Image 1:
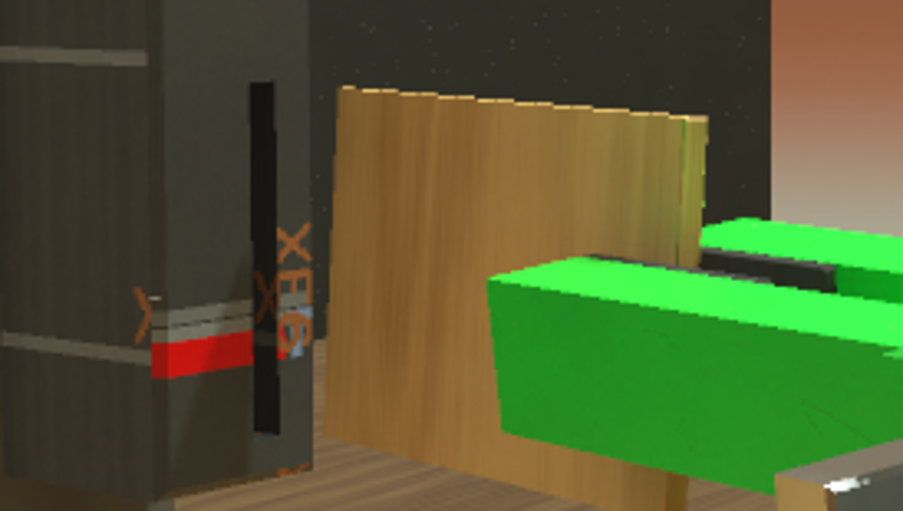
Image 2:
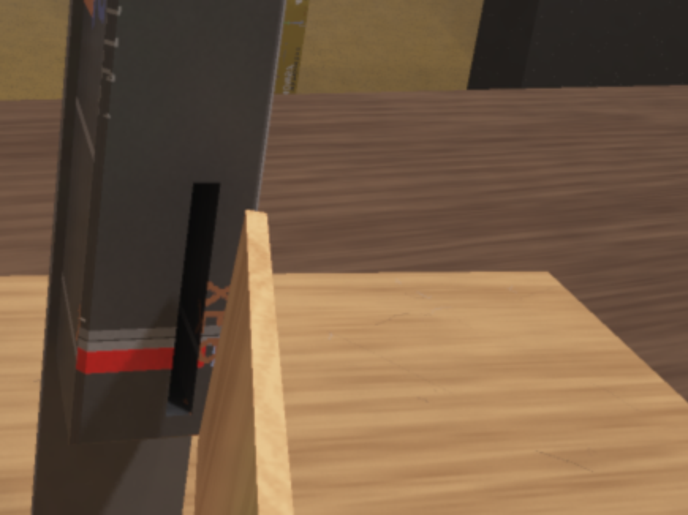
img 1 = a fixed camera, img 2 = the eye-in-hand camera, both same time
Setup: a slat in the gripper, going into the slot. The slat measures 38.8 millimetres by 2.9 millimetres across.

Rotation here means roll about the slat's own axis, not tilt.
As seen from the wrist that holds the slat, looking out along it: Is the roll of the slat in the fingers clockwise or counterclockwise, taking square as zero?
clockwise
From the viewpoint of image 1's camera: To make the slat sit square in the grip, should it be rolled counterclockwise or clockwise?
counterclockwise
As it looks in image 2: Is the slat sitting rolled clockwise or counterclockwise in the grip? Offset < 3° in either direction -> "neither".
clockwise
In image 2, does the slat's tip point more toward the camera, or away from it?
away
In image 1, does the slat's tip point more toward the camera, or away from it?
away
